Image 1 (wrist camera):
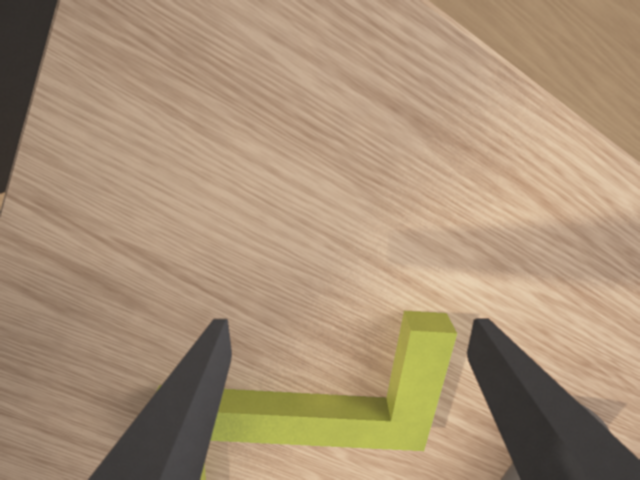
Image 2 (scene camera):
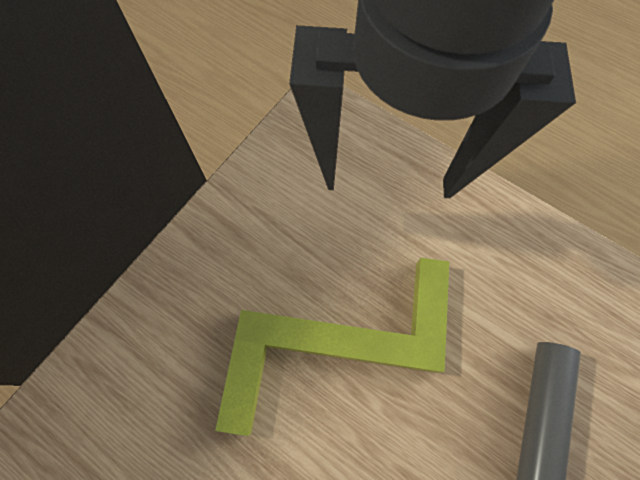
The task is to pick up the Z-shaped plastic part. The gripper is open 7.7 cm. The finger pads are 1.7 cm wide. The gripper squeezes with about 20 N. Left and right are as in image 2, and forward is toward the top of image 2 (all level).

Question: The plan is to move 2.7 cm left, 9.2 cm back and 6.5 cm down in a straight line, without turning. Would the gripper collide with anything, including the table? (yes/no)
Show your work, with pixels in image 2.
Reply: Path of the gripper's tip: (388, 184) to (347, 329)
Height above the table: 6.5 cm to -0.1 cm
After 10.1 cm, a finger hits the Z-shaped plastic part at (294, 317).
Answer: yes
